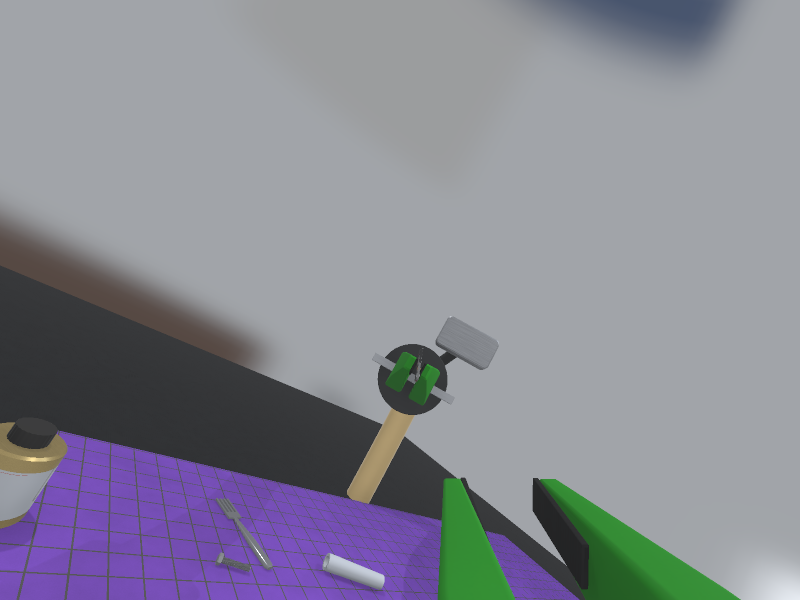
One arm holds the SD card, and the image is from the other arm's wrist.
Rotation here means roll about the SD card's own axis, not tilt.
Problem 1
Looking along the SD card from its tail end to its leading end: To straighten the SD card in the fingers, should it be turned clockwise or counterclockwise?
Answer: counterclockwise
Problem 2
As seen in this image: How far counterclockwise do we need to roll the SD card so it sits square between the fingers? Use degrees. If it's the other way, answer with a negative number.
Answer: -20
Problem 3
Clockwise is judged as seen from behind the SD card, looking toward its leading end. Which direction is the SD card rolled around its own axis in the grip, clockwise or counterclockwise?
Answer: clockwise
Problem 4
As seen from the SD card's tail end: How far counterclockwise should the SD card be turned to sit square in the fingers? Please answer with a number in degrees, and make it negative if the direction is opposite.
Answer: 20
